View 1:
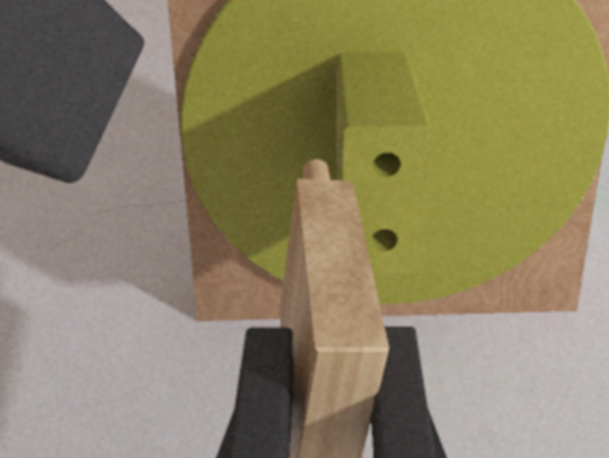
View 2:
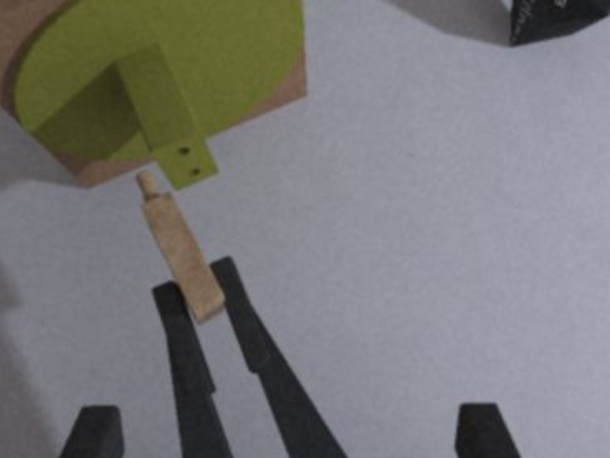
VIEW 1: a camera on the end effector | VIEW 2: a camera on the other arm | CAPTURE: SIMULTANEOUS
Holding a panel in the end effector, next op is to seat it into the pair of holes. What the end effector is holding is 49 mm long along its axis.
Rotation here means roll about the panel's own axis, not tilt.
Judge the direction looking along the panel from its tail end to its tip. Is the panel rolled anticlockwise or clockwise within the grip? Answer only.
Clockwise
